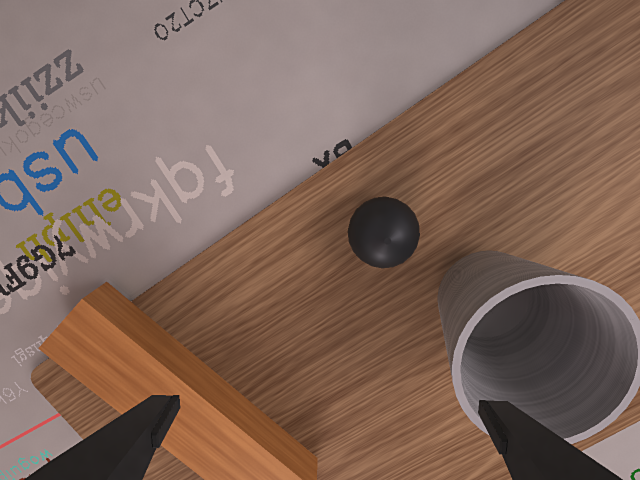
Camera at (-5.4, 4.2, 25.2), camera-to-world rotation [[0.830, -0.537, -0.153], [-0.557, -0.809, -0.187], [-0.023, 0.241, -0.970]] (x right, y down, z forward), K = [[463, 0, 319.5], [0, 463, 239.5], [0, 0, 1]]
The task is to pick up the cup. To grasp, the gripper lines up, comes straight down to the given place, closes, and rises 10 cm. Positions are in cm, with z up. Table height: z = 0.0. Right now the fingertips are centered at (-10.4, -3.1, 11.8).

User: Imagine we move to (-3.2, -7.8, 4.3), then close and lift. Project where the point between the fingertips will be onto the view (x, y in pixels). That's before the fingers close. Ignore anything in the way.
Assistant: (507, 312)

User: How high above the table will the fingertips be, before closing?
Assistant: 4.3 cm

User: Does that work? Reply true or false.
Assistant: true

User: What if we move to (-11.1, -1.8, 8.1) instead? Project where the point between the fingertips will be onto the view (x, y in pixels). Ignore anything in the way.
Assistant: (296, 335)

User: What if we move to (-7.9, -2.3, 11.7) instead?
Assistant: (379, 346)

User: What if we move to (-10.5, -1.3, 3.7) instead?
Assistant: (307, 281)

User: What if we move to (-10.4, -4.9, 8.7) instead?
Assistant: (354, 391)
